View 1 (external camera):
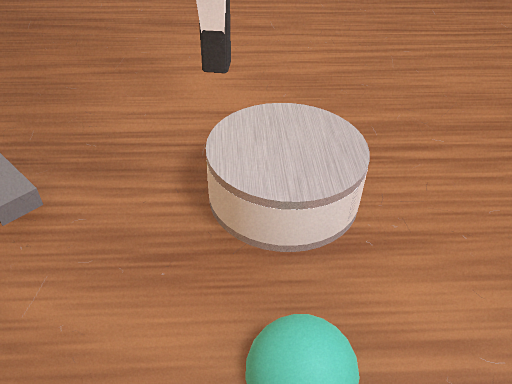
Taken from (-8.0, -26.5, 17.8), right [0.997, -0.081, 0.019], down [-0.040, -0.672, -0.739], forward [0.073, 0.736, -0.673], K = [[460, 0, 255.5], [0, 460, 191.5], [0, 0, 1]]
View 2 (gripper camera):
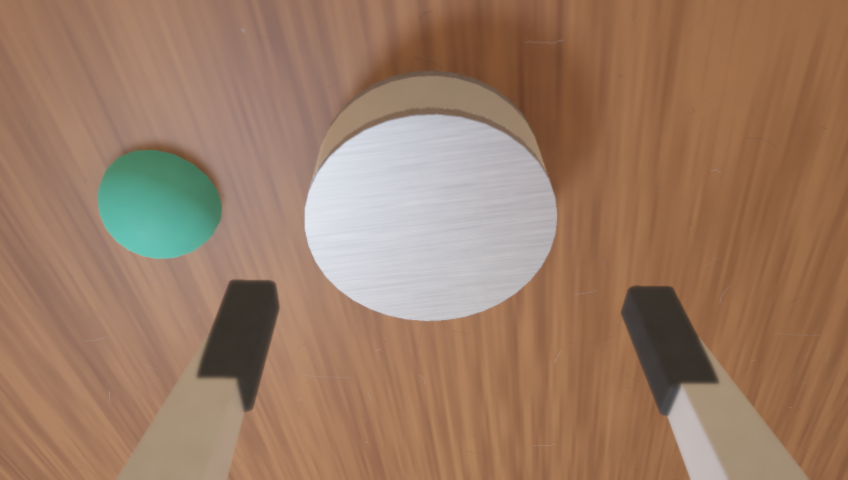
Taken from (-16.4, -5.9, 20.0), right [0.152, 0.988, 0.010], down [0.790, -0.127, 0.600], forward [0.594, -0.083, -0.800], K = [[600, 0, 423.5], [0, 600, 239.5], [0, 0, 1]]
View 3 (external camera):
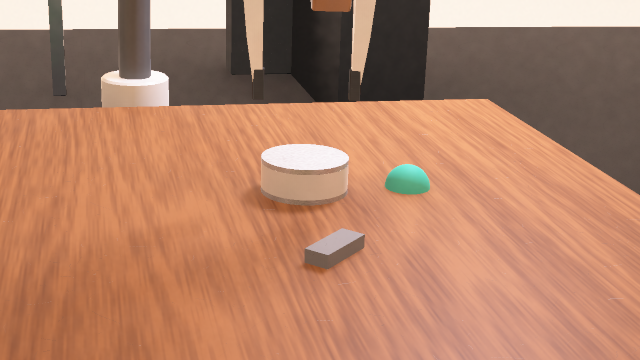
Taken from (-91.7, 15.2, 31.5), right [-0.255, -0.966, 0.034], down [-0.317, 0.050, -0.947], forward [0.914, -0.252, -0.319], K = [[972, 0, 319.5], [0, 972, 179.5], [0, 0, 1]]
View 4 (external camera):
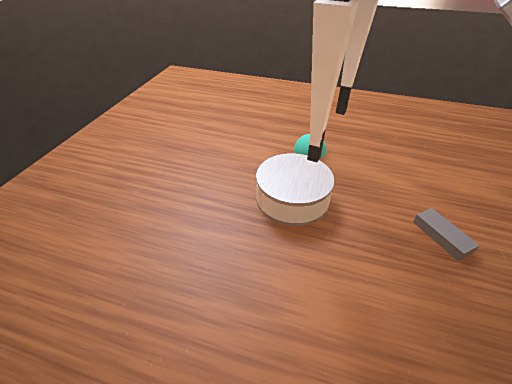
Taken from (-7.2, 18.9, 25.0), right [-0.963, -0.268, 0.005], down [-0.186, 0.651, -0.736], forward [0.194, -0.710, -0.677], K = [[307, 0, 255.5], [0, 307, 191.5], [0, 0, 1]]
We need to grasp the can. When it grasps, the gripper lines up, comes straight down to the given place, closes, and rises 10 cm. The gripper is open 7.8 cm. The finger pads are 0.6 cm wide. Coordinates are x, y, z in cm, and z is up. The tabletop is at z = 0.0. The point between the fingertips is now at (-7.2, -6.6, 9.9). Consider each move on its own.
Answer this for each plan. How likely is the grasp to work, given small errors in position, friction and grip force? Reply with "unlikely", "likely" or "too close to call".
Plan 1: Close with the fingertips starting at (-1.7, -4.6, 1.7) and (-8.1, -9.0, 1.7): unlikely
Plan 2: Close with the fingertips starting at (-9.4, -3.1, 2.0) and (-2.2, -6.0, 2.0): unlikely
